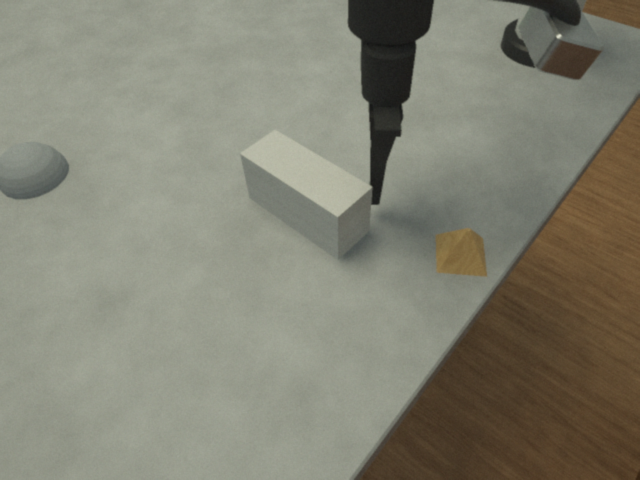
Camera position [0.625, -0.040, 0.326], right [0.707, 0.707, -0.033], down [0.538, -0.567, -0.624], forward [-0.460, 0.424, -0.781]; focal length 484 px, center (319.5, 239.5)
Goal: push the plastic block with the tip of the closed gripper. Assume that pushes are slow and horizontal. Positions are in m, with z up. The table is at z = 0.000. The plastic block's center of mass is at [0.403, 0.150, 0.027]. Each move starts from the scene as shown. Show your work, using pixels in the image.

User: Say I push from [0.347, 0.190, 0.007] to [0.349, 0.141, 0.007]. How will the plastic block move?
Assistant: Center of mass: [305, 193]
Path: [296, 157] to [260, 184]
Looking along the push, its line passes 0.054 m right of the center of mass.
Pushing on the right turns it counterclockwise.
Answer: It slides, and turns counterclockwise by about 30° (seen from above).

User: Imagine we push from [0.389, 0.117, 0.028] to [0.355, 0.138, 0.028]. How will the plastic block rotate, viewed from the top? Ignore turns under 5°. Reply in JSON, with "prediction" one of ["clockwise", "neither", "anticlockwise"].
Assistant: Center of mass: [305, 193]
Path: [265, 204] to [258, 173]
Looking along the push, its line passes 0.035 m left of the center of mass.
Pushing on the left turns it clockwise.
Answer: {"prediction": "clockwise"}

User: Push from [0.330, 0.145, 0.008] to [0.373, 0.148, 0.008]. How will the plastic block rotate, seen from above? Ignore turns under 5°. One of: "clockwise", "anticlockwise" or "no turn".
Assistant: Center of mass: [305, 193]
Path: [249, 172] to [282, 192]
The line of the push goes through the center of mass.
That leaves almost no lever to turn it.
Answer: no turn

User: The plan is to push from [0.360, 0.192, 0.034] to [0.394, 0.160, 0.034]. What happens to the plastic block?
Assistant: Center of mass: [305, 193]
Path: [305, 141] to [306, 176]
Looking along the push, its line passes 0.001 m left of the center of mass.
The fingertip meets that side 44° from head-on, so it slides along it, and the force ends up right of the center of mass.
That turns it counterclockwise.
Answer: It slides, and turns counterclockwise by about 10° (seen from above).
